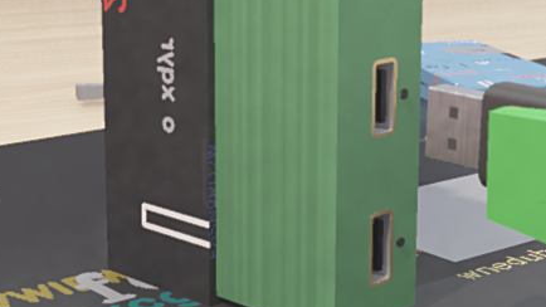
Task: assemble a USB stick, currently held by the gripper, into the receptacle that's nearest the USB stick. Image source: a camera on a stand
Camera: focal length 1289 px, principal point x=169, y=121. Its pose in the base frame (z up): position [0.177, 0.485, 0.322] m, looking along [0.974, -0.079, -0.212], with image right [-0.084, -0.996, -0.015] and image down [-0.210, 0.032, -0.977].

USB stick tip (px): x=434, y=120
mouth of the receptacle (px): x=384, y=98
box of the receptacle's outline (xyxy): [374, 61, 394, 135]
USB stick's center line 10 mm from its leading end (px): x=483, y=131
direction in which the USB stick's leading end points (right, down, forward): [-0.63, -0.18, 0.76]
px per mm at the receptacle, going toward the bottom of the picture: 5.6
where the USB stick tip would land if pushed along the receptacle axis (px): x=365, y=107
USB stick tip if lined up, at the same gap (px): x=453, y=109
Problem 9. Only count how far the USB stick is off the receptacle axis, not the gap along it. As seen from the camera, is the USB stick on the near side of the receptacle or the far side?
near
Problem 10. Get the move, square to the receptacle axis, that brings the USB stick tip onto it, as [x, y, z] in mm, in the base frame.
[3.1, -4.1, 1.0]
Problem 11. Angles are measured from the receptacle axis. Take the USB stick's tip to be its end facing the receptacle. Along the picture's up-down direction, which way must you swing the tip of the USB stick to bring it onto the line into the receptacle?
Downward
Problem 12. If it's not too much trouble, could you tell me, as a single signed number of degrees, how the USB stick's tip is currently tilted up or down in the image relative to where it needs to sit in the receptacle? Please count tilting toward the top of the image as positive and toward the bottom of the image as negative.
+2°
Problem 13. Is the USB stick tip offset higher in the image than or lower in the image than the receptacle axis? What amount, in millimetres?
2.3 mm lower
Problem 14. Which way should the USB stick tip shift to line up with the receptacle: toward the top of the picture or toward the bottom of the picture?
up
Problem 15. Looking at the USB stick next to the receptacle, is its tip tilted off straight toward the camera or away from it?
Its tip is tilted off away from the camera.
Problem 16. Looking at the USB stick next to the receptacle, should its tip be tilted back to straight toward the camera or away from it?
Its tip should be tilted back toward the camera.
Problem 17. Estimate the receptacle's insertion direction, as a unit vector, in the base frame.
[0.80, 0.60, 0.00]
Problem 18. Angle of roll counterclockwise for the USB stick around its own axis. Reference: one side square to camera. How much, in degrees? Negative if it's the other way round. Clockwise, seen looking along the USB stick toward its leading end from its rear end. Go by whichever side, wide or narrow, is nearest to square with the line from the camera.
17
